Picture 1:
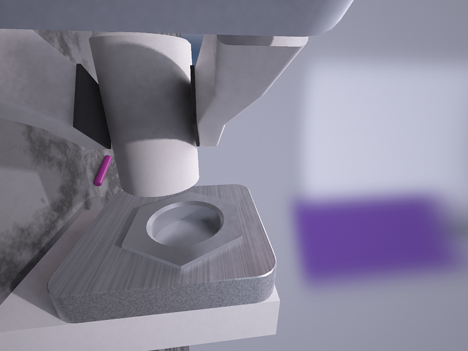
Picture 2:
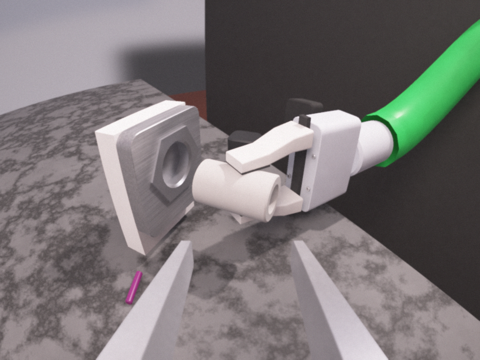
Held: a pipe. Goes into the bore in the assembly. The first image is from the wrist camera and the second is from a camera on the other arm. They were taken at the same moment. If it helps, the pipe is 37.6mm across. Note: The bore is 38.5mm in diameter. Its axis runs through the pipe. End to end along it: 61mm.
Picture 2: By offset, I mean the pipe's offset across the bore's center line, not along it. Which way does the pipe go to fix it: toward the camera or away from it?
Toward the camera, 6.3 mm.
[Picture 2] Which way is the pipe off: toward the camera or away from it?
Away from the camera, 6.3 mm.
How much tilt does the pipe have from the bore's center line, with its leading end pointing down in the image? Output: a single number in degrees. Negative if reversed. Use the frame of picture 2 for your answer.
0.0
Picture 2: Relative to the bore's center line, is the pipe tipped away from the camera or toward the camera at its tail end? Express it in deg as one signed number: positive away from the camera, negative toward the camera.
0.0
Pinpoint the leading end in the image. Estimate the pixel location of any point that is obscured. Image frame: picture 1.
(161, 178)
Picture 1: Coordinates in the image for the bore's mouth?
(186, 220)
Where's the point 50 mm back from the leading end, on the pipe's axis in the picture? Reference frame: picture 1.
(146, 70)
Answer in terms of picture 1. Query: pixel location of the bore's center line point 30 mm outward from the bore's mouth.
(181, 170)
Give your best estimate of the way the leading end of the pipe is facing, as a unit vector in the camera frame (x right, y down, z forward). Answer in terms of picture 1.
[-0.01, 0.91, 0.40]
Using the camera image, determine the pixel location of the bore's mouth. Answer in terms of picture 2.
(177, 164)
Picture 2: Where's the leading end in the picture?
(204, 180)
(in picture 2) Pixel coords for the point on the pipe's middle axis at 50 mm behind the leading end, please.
(260, 195)
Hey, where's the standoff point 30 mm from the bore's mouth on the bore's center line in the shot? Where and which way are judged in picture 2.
(207, 171)
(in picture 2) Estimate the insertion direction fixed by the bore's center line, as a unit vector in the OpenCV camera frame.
[-0.91, -0.23, 0.34]
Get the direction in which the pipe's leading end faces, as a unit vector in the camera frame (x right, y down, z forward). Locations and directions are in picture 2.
[-0.91, -0.23, 0.34]
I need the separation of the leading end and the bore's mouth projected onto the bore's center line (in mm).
26.2 mm
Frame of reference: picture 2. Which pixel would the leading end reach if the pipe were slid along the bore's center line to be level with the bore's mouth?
(179, 174)
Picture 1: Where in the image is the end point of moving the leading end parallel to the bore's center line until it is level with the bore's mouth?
(167, 221)
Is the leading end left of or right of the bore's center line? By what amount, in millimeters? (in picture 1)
left, 10.2 mm
